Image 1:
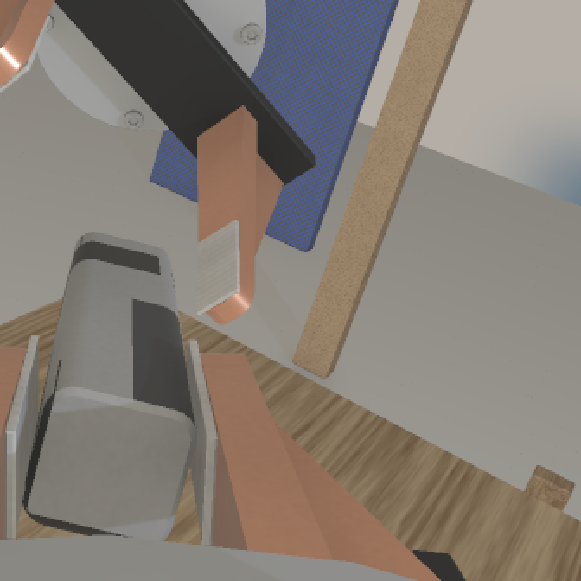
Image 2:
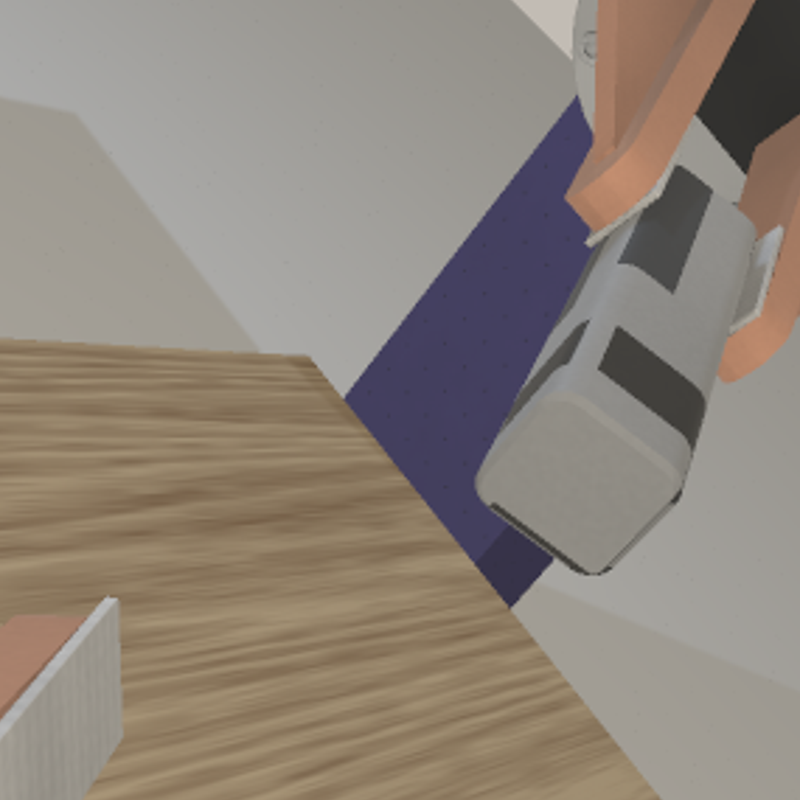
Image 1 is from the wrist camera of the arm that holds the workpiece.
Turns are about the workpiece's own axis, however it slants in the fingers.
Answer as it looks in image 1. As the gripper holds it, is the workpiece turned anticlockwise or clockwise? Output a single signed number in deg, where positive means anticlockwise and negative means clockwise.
-12
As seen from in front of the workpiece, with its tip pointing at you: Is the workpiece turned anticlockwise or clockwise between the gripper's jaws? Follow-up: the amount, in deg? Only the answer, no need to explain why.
Anticlockwise, 12°
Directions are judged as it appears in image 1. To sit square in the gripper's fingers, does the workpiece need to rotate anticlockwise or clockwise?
Anticlockwise
